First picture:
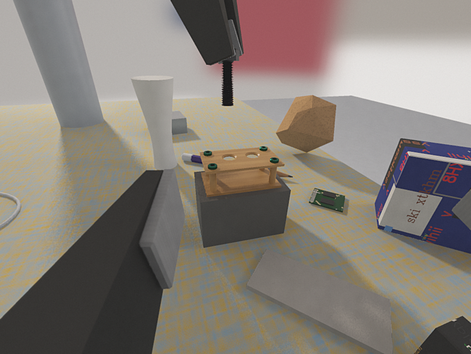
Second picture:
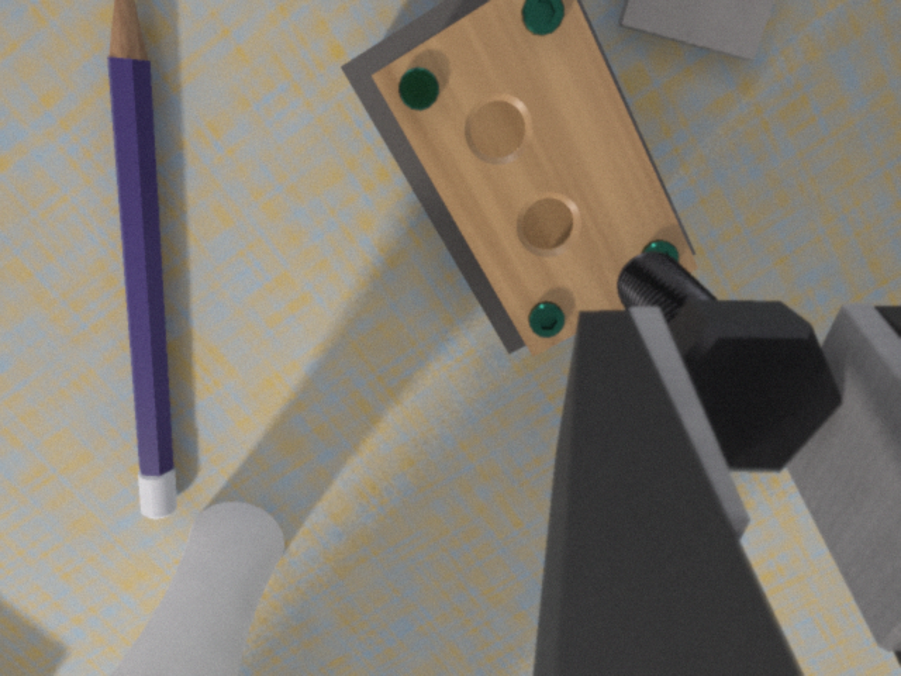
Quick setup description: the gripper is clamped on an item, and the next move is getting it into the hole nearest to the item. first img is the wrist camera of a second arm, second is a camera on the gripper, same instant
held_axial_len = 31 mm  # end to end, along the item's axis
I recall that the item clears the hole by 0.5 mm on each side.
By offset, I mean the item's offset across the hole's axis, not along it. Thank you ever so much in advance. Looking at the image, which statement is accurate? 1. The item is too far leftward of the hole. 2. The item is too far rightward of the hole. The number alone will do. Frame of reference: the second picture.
2
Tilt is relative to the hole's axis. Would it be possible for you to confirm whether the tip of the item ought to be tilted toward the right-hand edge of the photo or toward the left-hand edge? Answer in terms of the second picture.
It ought to be tilted toward the left-hand edge.
